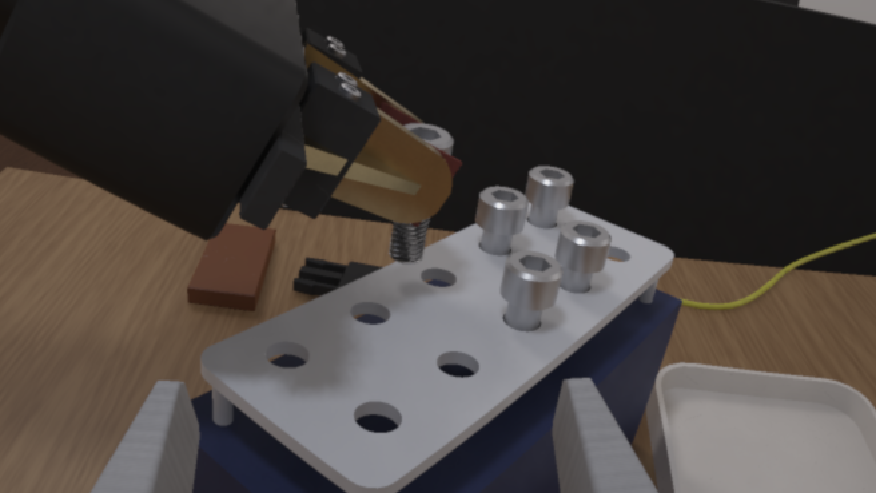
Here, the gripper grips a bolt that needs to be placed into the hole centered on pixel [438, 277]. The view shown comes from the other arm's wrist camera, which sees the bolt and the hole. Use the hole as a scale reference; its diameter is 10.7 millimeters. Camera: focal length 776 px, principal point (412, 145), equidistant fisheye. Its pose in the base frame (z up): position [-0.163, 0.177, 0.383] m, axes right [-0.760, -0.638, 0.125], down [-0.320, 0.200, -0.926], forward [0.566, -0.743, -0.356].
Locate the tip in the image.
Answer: (405, 255)
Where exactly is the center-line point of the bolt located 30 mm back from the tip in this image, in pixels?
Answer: (420, 160)
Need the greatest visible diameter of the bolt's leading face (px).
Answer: 34 px
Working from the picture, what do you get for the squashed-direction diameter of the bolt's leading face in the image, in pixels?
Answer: 18 px
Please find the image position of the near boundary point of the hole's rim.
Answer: (437, 286)
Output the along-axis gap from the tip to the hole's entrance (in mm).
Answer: 7.4 mm
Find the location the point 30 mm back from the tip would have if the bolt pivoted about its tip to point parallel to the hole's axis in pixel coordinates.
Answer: (419, 157)
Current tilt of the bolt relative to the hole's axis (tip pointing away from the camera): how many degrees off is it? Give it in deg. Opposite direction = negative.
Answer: 2.7
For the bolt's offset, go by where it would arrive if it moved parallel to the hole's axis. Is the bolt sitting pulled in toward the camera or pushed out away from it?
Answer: Pulled in toward the camera, 3.3 mm.
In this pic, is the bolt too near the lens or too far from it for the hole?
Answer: Too near
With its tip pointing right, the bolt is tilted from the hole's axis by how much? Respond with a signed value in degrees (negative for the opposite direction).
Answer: -1.0
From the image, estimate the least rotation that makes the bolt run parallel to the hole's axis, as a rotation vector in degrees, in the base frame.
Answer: [2, 2, 0]
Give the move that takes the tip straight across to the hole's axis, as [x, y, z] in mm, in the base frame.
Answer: [-6.5, -8.7, 0.0]
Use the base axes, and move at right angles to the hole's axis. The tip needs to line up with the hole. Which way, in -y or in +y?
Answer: -y
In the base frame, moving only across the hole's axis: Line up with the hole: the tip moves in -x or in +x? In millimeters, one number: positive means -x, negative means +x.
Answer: 6.5
